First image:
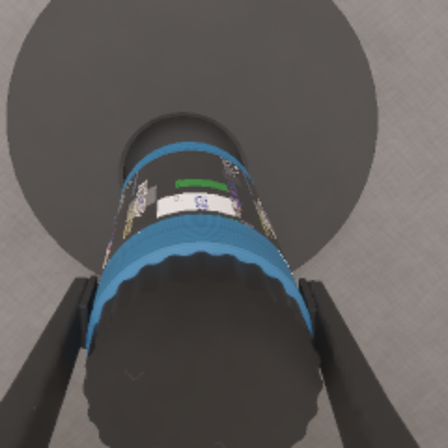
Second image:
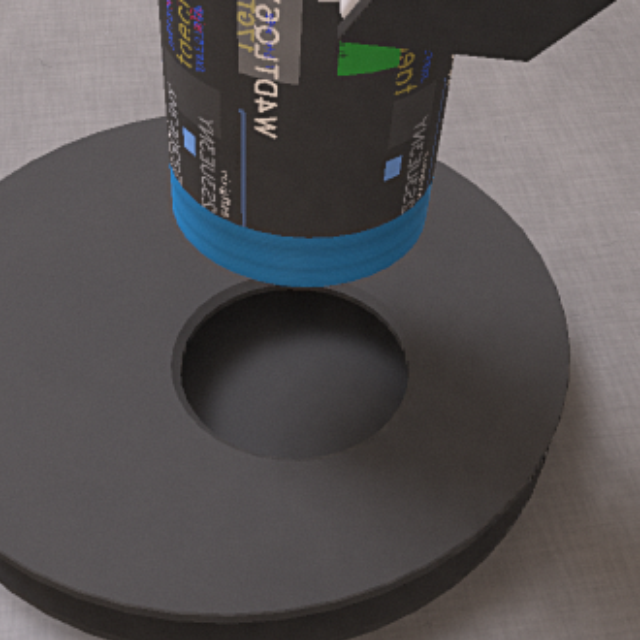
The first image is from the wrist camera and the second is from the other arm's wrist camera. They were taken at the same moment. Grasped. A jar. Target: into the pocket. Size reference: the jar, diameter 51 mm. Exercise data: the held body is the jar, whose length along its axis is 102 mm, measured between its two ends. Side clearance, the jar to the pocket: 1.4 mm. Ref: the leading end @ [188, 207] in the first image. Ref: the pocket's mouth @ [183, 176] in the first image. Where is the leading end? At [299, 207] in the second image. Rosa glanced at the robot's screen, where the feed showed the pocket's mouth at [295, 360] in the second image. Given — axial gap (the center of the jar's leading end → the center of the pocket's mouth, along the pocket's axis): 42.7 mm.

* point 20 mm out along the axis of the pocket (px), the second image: [295, 300]
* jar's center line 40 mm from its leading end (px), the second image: [309, 18]
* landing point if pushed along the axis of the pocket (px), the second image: [297, 349]

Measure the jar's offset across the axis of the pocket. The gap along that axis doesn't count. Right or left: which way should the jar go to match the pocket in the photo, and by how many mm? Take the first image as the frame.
Left, 3 mm
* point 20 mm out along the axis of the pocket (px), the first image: [181, 191]

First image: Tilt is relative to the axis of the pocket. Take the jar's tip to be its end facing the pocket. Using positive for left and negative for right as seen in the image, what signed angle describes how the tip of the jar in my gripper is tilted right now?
2.9°

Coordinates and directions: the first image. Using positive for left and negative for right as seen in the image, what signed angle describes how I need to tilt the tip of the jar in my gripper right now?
-2.9°

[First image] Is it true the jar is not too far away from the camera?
Yes

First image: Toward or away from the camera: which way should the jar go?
Away from the camera
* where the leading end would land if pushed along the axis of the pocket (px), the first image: [190, 172]

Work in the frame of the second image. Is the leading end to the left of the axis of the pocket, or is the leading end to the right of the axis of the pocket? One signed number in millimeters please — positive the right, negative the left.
1

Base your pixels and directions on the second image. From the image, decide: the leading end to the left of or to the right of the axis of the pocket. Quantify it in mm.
right, 1 mm
